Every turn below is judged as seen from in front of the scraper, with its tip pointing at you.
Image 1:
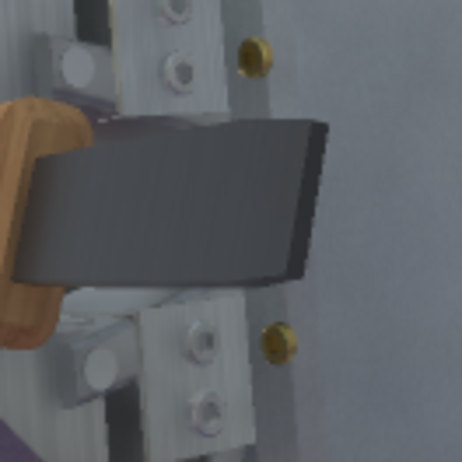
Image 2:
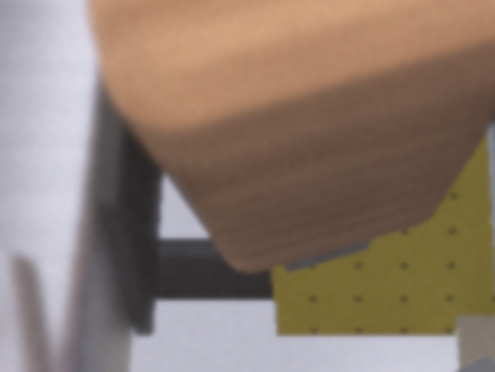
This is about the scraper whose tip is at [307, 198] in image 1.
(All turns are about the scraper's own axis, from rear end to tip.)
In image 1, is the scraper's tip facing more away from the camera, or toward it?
Toward

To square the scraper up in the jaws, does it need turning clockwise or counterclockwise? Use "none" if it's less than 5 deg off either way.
Counterclockwise
